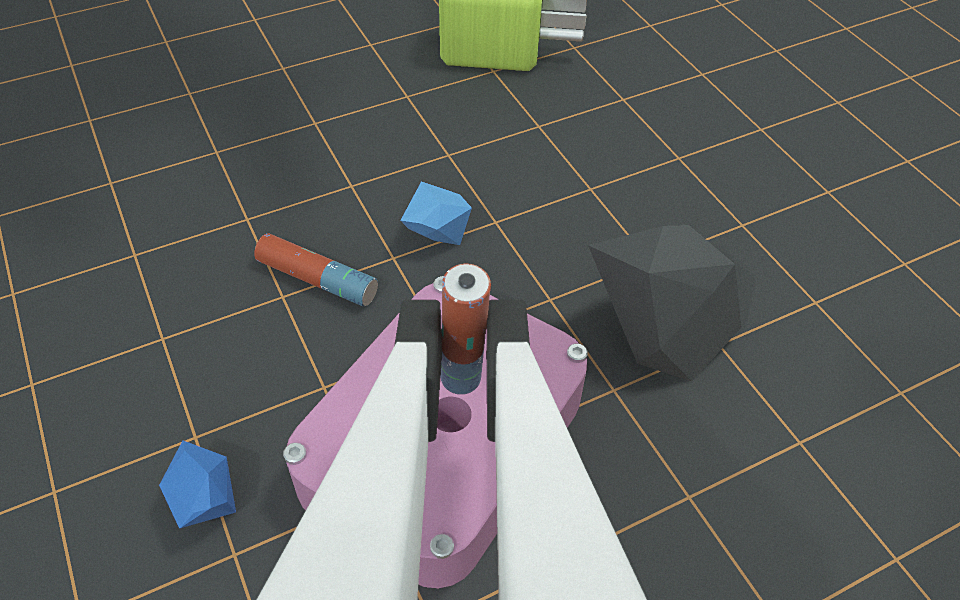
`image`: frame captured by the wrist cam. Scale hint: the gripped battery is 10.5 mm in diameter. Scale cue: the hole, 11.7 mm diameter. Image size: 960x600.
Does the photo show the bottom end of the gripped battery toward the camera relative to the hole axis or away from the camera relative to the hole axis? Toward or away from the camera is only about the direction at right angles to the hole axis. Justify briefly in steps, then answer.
Tip at (460, 377), hole at (450, 414)
Gap along the axis ≈ 22.9 mm
Pushed straight in, it lands at (460, 422)
Its miss has a component of 8.9 px toward the camera
Scale that way ≈ 3.08 px/mm
Offset = 8.9 / 3.08 = 2.9 mm
Answer: toward
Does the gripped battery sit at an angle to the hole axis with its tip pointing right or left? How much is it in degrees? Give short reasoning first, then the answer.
Tip at (460, 377)
30 mm back along its center line: (464, 316)
If it were straight, that would be at (460, 304)
The difference has a component of 3.6 px right
At about 4.34 px/mm, that's 3.6 / 4.34 = 0.8 mm
Its tail end leans asin(0.8 / 30) = 2° that way, so its tip points left
Answer: left, 2°
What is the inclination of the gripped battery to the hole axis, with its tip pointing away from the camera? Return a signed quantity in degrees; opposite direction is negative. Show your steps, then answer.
If it were straight, the gripped battery would be seen about 34° from end-on
It's seen about 28° from end-on
Its tail end leans 34 - 28 = 6° toward the camera, so its tip points away from the camera
Answer: 6
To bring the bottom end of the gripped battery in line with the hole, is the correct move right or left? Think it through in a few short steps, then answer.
Tip at (460, 377), hole at (450, 414)
Gap along the axis ≈ 22.9 mm
Pushed straight in, it lands at (460, 422)
Its miss has a component of 10.0 px right
Scale that way ≈ 3.57 px/mm
Offset = 10.0 / 3.57 = 2.8 mm
Answer: left
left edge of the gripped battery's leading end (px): (441, 377)
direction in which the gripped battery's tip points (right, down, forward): [-0.05, 0.54, 0.84]
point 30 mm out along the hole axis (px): (449, 352)
